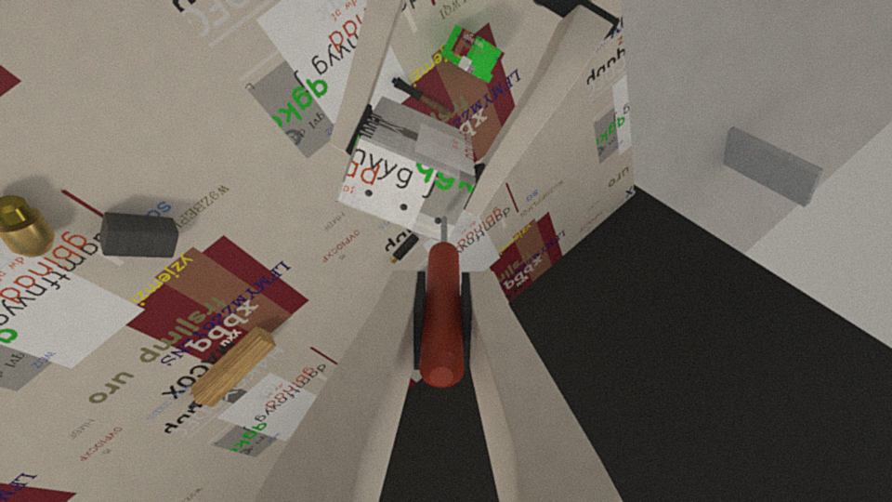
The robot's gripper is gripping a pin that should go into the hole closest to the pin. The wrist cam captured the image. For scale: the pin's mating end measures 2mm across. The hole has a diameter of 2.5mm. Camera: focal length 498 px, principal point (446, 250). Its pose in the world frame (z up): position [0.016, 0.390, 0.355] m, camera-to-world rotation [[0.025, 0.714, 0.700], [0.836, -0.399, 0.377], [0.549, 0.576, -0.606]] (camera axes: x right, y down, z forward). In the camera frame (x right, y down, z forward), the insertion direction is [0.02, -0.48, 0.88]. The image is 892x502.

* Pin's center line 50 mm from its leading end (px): (443, 290)

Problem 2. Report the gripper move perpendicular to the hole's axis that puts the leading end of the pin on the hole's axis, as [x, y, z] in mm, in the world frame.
[2.2, -2.2, -0.7]

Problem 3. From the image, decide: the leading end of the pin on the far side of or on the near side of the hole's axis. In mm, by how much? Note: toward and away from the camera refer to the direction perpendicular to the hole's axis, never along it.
Near side, 2.4 mm

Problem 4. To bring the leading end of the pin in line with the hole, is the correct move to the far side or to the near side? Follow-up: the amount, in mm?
Far side, 2.4 mm

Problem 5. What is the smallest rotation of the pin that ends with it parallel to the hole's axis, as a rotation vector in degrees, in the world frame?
[1, 3, 2]
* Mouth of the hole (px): (438, 220)
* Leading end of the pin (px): (444, 215)
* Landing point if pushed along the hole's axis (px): (444, 214)

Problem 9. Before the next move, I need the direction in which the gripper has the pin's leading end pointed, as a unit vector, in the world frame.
[0.33, 0.51, -0.79]

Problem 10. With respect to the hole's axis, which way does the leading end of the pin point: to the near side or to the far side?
Far side

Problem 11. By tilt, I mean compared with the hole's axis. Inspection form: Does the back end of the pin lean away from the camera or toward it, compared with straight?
The back end leans 3° toward the camera.
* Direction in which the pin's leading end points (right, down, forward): [0.00, -0.42, 0.91]
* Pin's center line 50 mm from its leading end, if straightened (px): (440, 300)
